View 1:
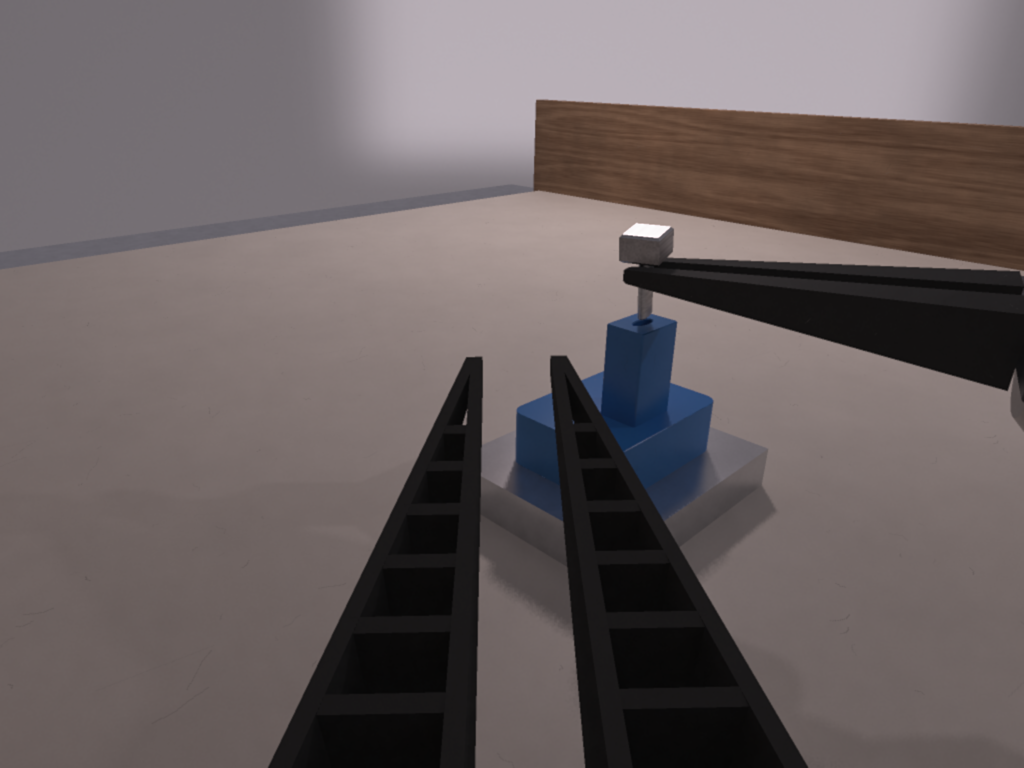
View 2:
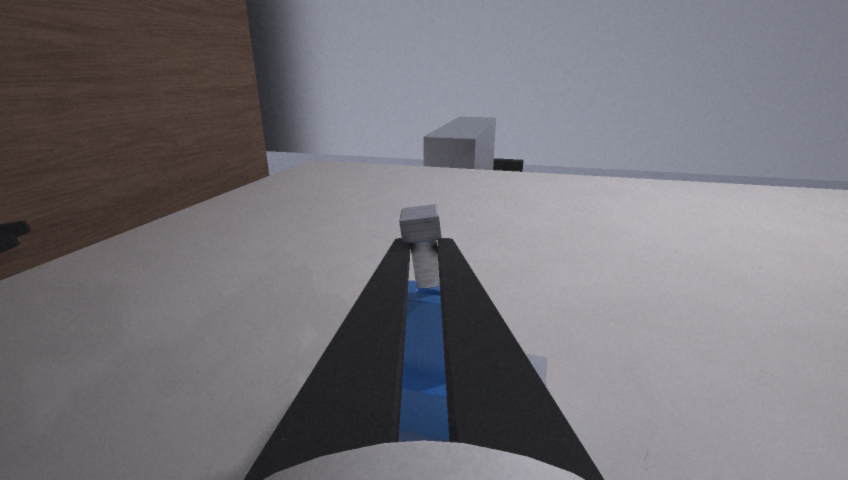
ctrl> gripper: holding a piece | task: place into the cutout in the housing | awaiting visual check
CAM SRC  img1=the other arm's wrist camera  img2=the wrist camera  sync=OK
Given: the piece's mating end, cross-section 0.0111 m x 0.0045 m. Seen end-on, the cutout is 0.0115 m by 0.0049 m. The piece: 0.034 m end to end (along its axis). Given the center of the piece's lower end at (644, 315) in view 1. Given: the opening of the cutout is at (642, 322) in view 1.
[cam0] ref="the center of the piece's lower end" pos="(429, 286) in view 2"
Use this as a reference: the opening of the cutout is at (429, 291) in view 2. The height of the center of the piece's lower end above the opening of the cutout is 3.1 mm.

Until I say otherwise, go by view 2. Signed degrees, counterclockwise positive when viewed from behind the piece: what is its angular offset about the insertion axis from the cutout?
+15
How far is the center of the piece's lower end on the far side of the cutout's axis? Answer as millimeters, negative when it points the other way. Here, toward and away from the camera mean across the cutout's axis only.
-0.7
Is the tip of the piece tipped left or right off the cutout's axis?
right
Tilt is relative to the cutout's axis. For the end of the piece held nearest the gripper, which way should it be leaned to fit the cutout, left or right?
right
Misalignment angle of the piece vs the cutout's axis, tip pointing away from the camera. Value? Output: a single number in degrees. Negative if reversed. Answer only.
-1
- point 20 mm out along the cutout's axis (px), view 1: (647, 272)
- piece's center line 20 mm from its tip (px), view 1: (646, 266)
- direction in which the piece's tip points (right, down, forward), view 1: [0.07, 0.87, 0.49]
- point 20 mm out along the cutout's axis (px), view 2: (429, 249)
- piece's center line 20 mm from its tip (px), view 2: (423, 242)
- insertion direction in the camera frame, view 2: [0.00, 0.93, 0.37]
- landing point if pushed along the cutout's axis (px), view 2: (429, 292)
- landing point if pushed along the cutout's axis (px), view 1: (644, 322)
